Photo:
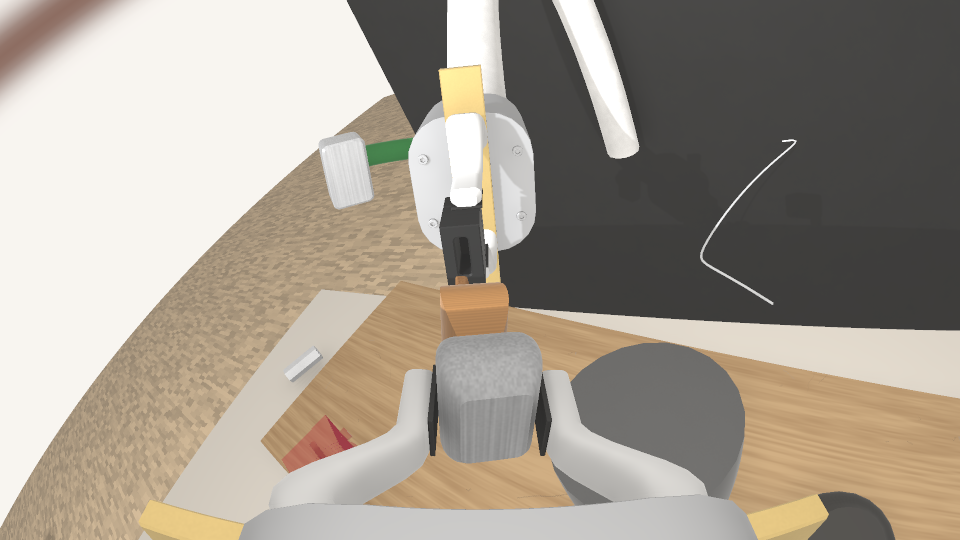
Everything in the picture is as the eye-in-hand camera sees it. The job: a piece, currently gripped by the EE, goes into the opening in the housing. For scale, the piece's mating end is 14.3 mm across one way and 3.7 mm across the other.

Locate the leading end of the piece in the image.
(460, 291)
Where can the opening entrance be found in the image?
(463, 257)
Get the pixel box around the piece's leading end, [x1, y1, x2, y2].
[455, 275, 464, 306]
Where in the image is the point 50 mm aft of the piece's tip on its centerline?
(488, 406)
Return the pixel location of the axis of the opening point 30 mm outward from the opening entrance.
(458, 308)
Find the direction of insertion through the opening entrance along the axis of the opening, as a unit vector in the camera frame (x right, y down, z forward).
[0.01, -0.53, 0.85]
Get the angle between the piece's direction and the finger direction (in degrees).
9°
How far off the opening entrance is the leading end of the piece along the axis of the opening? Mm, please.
19.5 mm
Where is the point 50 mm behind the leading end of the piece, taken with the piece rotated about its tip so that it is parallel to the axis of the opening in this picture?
(450, 416)
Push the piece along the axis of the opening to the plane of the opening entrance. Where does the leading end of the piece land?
(462, 259)
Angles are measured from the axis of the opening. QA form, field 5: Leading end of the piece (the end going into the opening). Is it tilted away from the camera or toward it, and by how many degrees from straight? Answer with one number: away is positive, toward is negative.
4°
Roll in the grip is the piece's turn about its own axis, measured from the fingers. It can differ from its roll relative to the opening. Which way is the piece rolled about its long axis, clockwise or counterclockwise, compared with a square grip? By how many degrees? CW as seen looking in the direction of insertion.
0°
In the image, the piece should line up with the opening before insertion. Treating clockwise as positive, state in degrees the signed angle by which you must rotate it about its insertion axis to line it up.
-7°
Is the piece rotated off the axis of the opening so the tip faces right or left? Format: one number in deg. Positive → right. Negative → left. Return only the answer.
-10
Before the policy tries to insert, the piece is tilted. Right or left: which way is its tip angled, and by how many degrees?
Left, 10 degrees
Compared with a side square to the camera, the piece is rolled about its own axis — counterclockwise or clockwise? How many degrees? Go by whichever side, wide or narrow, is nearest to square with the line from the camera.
Clockwise, 12°
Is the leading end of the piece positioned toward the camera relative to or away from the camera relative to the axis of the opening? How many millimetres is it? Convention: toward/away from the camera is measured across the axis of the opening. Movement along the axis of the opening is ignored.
Away, 1.1 mm
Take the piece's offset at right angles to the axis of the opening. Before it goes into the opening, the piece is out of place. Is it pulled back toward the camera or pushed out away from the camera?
Pushed out
